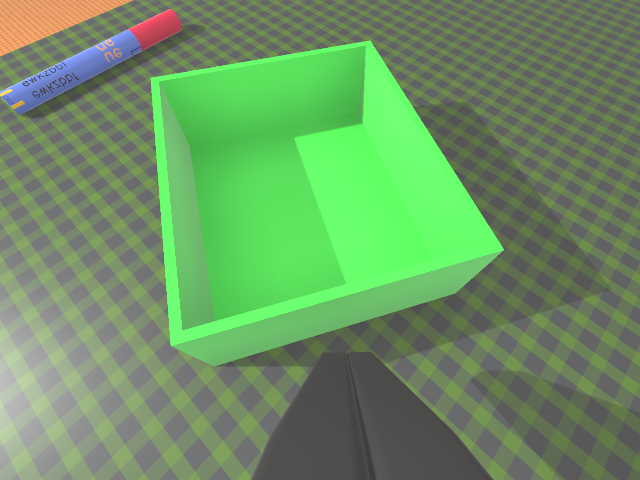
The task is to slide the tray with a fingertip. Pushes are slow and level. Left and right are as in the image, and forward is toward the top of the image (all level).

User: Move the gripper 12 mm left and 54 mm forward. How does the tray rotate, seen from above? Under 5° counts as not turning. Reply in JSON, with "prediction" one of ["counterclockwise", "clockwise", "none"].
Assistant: {"prediction": "none"}

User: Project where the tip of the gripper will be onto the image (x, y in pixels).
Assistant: (312, 221)

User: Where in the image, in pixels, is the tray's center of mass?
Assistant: (301, 192)

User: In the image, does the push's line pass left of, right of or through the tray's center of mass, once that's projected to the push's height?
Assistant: Through it
